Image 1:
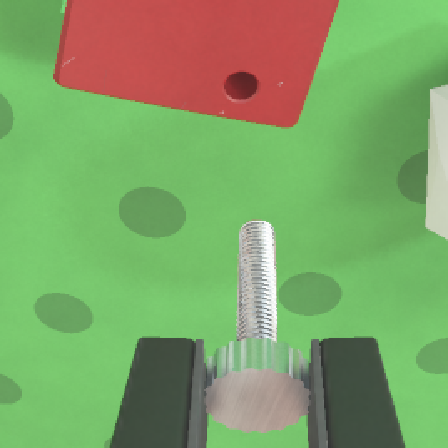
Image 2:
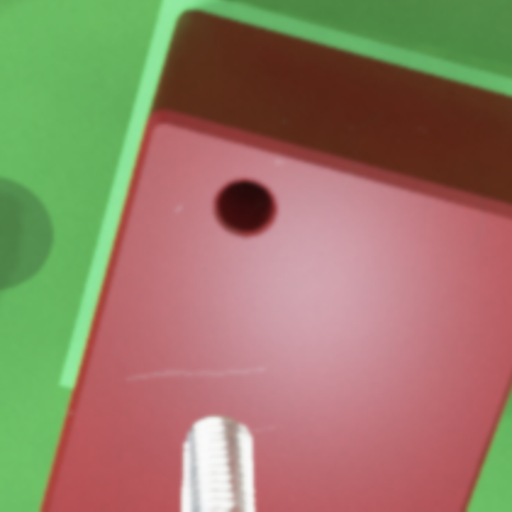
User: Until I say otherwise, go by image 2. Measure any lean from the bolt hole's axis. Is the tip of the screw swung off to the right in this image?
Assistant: No.
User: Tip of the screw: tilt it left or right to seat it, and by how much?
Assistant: Right by 4.7°
